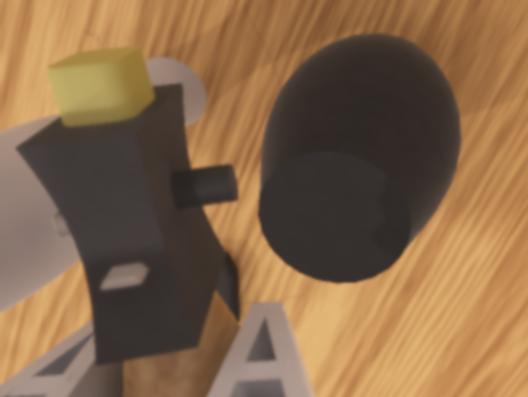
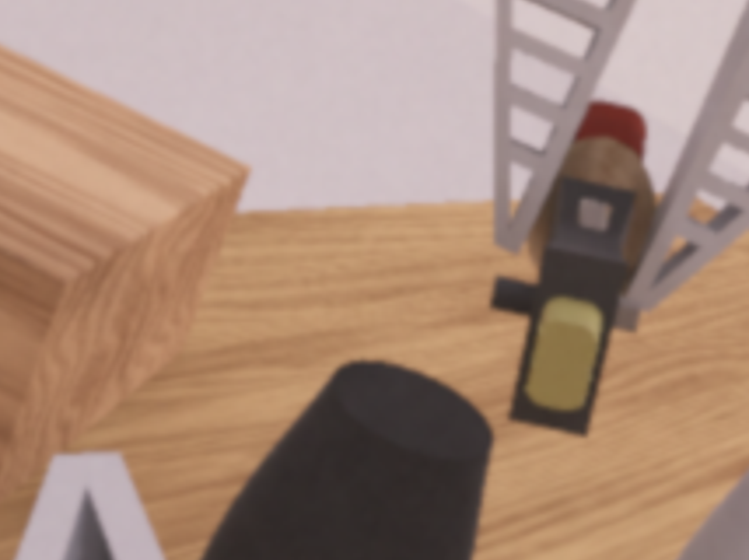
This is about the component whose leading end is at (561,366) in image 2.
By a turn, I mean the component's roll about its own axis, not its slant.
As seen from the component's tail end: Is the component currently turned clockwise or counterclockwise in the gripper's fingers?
Clockwise
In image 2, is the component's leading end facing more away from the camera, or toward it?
Toward
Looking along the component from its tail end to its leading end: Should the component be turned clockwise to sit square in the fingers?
No
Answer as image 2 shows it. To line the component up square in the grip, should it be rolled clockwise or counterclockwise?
Clockwise
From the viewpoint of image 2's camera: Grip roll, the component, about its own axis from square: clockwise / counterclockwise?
Counterclockwise
